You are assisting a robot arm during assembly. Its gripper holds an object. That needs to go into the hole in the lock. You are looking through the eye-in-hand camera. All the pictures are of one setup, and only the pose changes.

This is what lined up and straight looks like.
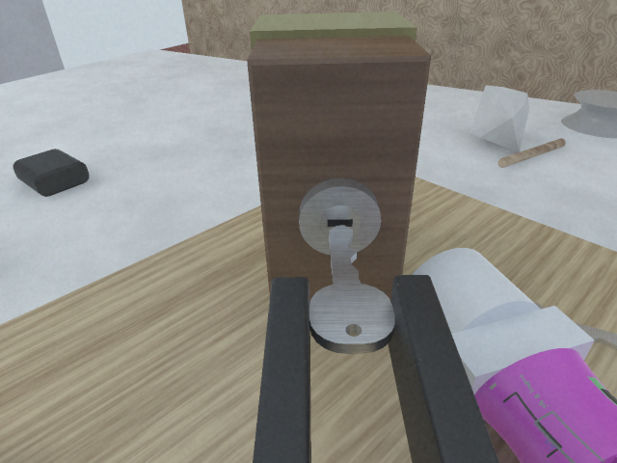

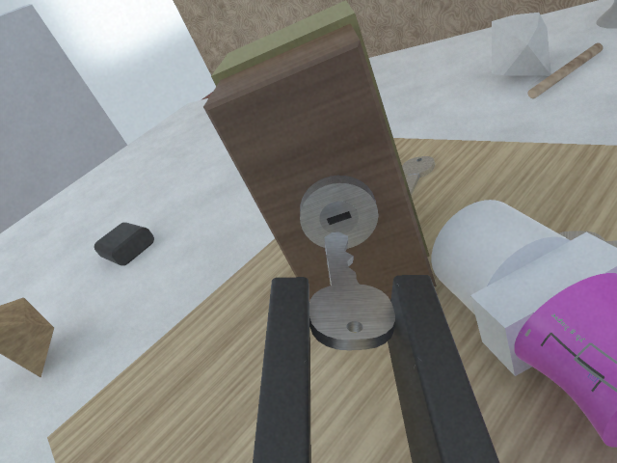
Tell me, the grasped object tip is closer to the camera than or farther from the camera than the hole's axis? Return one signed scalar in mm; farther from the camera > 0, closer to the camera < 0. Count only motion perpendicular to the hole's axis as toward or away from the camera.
0.2
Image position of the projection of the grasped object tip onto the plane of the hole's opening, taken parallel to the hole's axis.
(334, 219)
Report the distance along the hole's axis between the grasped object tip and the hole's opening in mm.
10.2 mm

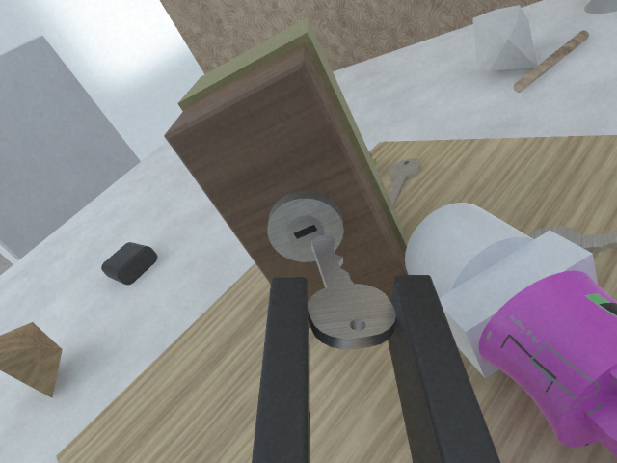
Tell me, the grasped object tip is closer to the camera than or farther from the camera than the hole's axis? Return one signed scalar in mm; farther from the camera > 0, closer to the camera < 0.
-4.6
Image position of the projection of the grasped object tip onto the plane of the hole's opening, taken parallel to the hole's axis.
(320, 220)
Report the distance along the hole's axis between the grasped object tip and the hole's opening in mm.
11.4 mm
